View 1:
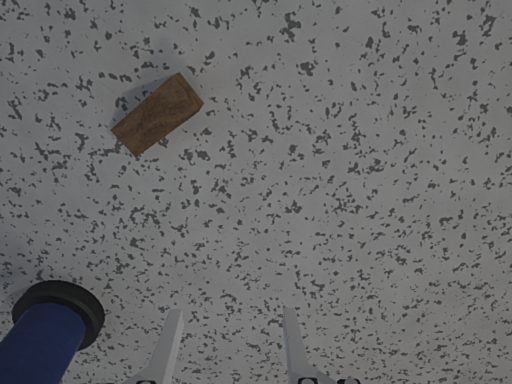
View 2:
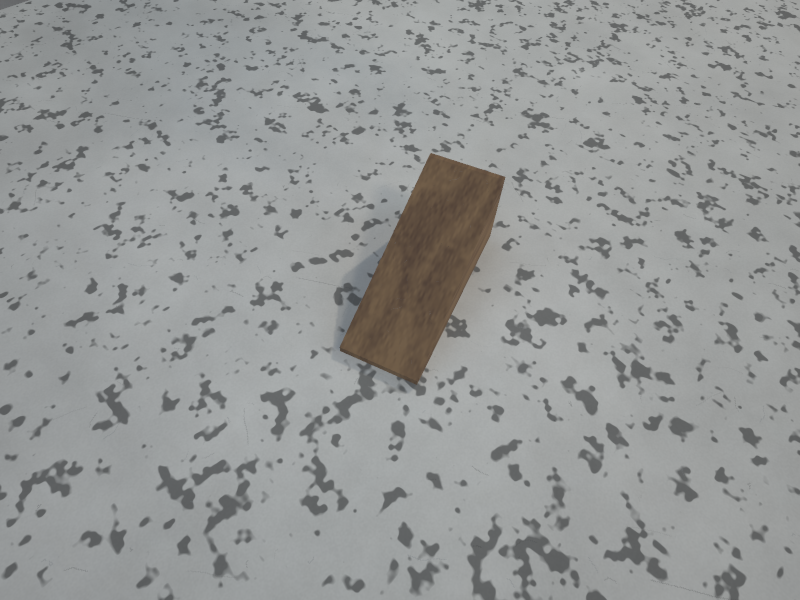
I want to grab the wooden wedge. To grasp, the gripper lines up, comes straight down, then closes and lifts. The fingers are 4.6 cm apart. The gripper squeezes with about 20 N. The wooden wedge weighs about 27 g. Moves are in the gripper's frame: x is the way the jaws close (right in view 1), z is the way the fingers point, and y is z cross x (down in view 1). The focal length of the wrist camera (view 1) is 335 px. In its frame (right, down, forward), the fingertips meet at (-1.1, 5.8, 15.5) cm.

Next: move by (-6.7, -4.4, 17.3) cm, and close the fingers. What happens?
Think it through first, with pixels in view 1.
Open fingertips: (137, 128) and (190, 128)
Their height above the table: -0.4 cm
Way in: a finger hits the wooden wedge at (130, 127).
Answer: A finger hits the wooden wedge on the way in.
